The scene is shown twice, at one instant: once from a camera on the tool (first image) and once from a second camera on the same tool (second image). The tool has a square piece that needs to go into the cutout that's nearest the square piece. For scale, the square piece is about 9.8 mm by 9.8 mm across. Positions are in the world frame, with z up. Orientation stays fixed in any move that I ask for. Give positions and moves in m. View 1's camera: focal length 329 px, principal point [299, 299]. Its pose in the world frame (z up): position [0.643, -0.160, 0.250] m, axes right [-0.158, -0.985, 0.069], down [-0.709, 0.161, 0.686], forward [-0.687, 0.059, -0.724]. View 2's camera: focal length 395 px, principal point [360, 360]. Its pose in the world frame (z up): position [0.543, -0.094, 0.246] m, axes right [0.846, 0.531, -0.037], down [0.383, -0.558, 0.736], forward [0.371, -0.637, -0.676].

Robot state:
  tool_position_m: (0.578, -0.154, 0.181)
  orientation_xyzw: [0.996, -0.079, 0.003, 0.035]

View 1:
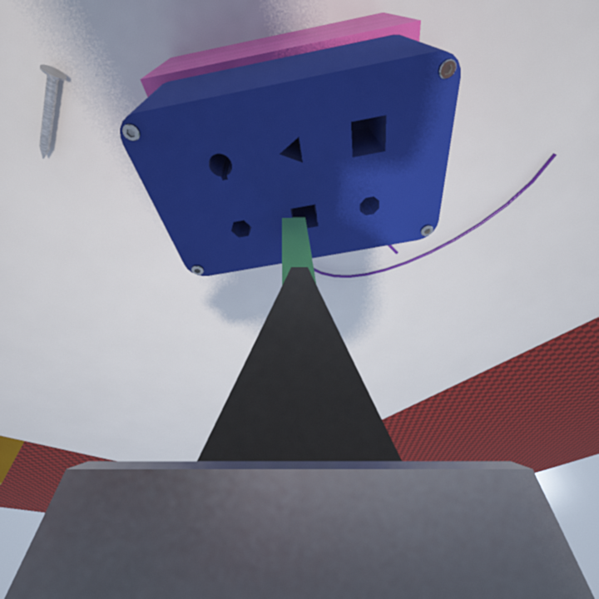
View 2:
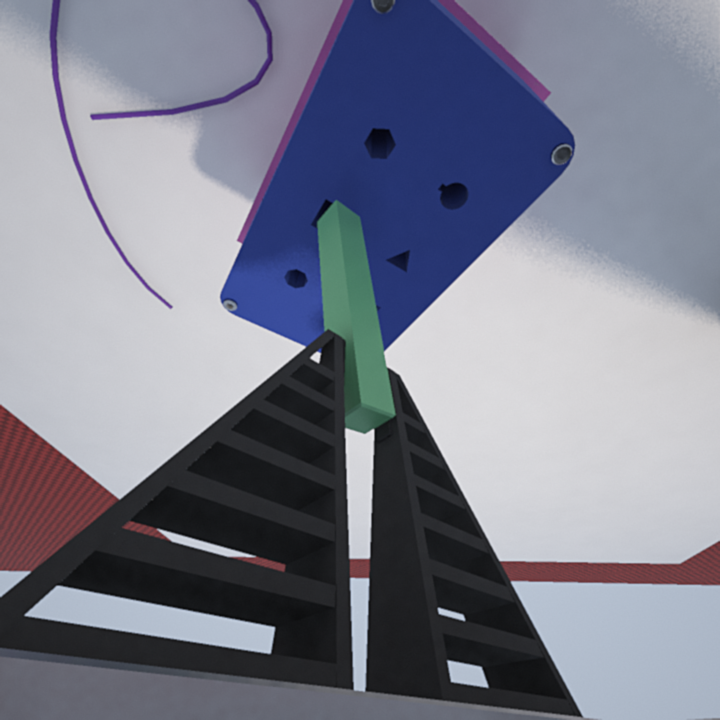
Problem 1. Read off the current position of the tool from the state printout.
(0.578, -0.154, 0.181)

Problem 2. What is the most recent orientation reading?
[0.996, -0.079, 0.003, 0.035]

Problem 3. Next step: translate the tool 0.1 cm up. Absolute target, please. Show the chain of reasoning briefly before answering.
Now at (0.578, -0.154, 0.181)
Move by (0.000, 0.000, 0.001)
x: 0.578 + 0.000 = 0.578
y: -0.154 + 0.000 = -0.154
z: 0.181 + 0.001 = 0.182
So: (0.578, -0.154, 0.182)

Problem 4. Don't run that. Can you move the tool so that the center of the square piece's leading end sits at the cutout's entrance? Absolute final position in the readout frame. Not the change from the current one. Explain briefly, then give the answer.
Now at (0.578, -0.154, 0.181)
Move by (0.000, -0.005, -0.007)
x: 0.578 + 0.000 = 0.578
y: -0.154 - 0.005 = -0.159
z: 0.181 - 0.007 = 0.174
So: (0.578, -0.159, 0.174)
